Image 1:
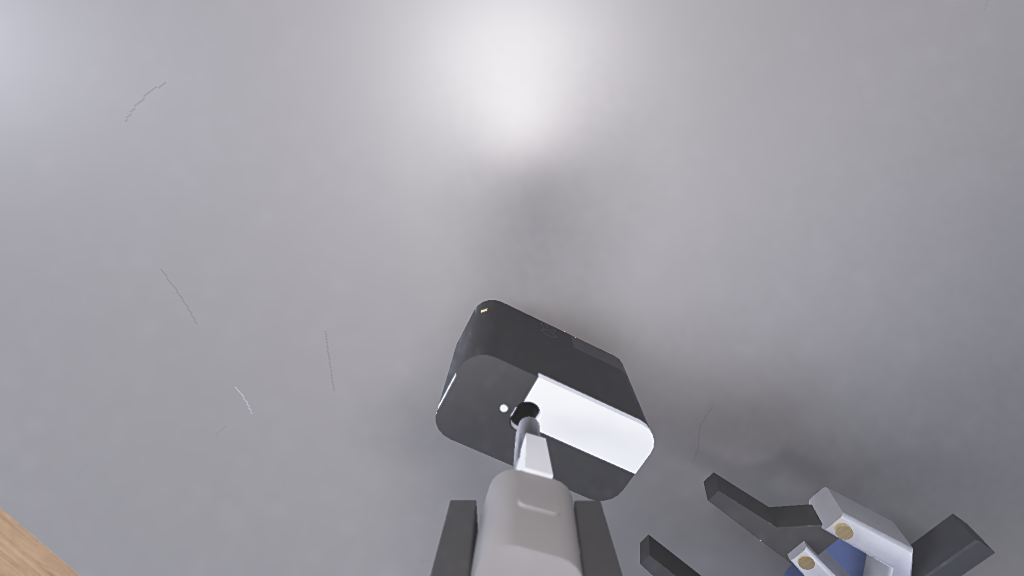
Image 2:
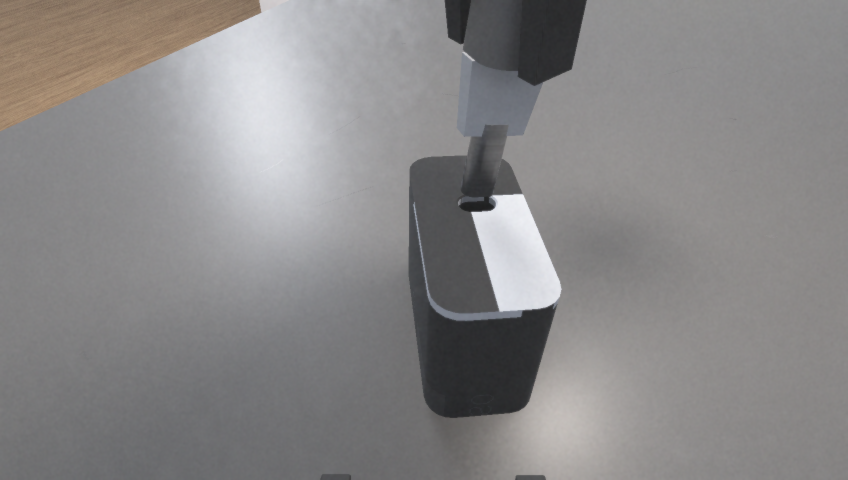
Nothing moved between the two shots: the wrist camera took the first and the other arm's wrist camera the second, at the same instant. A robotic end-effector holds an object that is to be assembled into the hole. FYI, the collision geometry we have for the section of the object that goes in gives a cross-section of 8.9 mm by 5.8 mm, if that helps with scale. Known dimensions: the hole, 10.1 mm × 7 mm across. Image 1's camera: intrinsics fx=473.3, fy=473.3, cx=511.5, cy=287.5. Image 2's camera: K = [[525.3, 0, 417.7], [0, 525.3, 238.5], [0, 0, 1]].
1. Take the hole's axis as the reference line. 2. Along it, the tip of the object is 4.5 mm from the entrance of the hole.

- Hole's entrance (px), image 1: (525, 417)
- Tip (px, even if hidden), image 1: (527, 430)
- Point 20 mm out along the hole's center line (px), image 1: (526, 466)
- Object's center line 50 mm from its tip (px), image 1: (524, 574)
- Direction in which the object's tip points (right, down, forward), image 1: [0.04, -0.19, 0.98]
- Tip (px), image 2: (476, 191)
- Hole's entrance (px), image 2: (477, 202)
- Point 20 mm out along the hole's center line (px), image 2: (485, 135)
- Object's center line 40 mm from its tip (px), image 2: (512, 29)
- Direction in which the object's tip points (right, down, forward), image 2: [-0.13, 0.81, 0.58]
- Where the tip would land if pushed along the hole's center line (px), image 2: (475, 205)
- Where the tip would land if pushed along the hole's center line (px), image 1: (527, 421)

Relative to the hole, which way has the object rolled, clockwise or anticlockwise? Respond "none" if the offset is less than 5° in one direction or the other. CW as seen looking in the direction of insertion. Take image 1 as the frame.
Anticlockwise

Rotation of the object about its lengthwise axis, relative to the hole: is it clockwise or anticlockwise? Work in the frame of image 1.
Anticlockwise

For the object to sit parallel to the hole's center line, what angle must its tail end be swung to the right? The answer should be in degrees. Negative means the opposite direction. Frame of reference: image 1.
1

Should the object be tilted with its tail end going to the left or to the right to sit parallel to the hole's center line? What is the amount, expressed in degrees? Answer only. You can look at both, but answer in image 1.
Right, 1°

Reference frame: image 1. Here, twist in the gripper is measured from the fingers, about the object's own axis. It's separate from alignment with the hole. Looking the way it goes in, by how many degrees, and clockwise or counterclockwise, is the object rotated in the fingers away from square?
It's rotated 16° clockwise away from square.

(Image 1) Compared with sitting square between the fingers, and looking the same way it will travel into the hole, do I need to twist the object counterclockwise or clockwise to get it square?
counterclockwise

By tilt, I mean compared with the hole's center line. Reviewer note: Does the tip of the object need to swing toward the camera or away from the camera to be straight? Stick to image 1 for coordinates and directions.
The tip needs to swing 9° toward the camera.

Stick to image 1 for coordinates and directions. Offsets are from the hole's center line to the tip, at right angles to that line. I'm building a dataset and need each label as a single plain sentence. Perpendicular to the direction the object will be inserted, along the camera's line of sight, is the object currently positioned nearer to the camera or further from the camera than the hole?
It is positioned further from the camera.

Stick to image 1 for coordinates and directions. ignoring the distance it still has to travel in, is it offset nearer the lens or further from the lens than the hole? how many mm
further from the lens, 1.2 mm

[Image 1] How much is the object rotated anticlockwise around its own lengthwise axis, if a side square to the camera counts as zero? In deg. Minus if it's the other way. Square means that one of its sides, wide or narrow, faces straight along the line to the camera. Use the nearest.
-15

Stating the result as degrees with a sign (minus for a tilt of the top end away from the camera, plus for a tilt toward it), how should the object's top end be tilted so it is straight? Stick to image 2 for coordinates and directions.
+7°

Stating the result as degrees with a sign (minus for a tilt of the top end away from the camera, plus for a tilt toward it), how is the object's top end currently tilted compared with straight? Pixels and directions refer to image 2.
-7°

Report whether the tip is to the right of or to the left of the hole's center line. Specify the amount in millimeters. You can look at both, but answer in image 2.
Left, 0.5 mm

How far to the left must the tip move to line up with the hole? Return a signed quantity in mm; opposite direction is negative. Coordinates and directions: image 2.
-0.5
